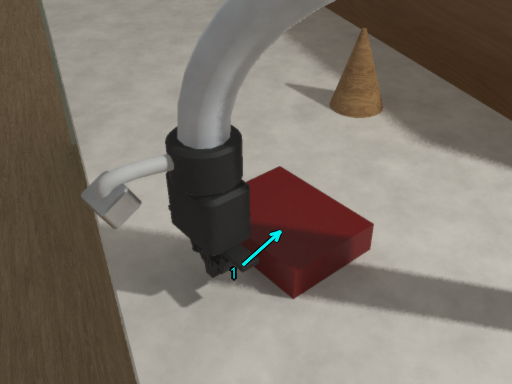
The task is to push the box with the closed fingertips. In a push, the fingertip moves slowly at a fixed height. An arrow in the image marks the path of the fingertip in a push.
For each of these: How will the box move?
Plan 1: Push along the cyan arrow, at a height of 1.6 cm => It slides along with almost no turn.
